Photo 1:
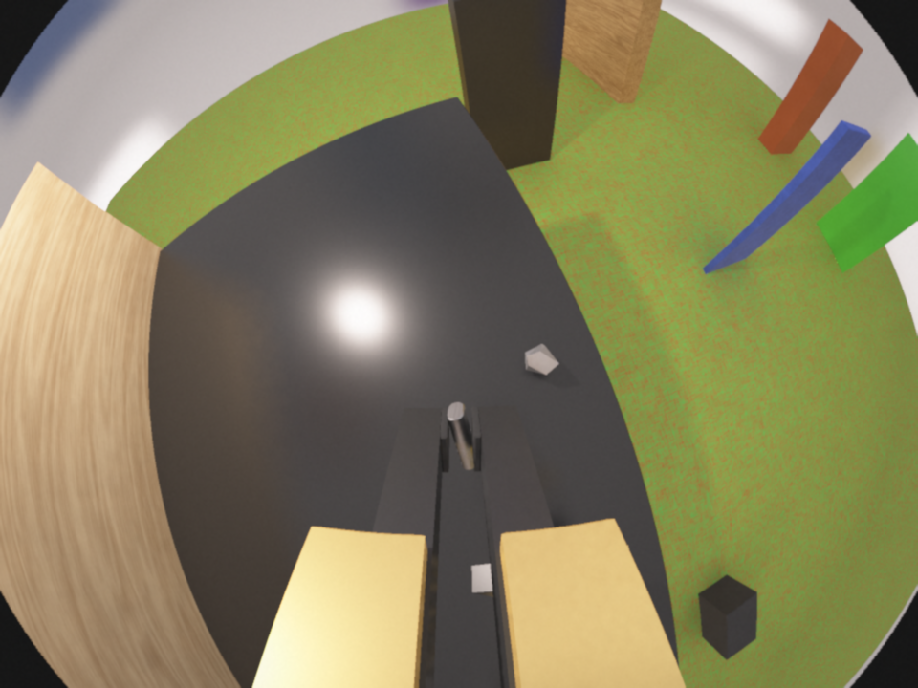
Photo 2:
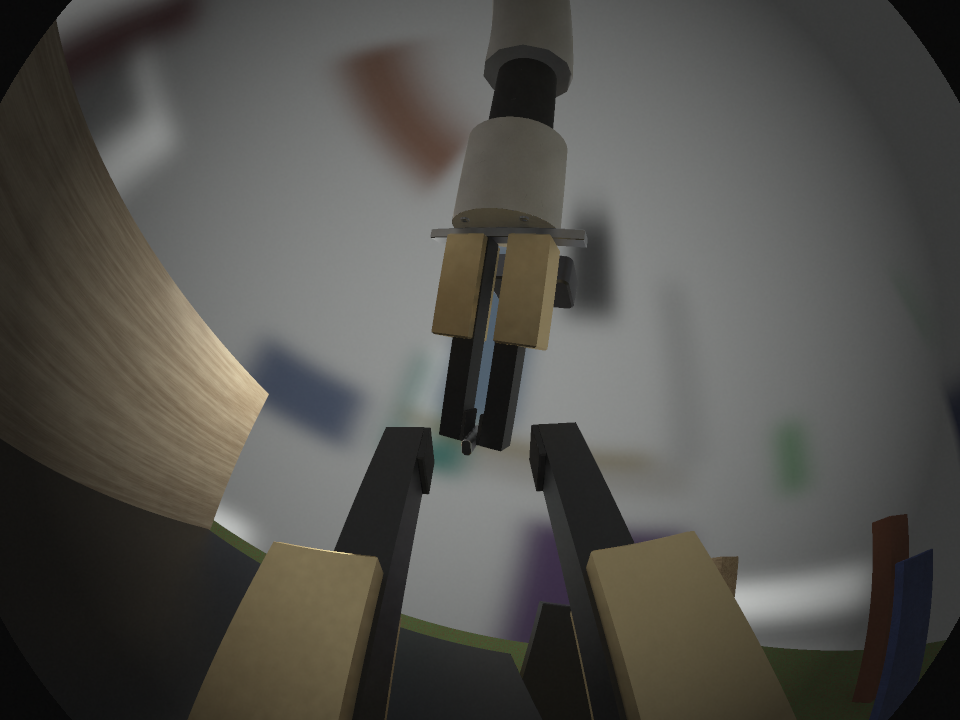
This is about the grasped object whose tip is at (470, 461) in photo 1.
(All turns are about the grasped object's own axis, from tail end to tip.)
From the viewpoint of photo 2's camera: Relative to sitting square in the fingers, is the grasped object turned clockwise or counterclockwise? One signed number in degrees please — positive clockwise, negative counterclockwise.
-7
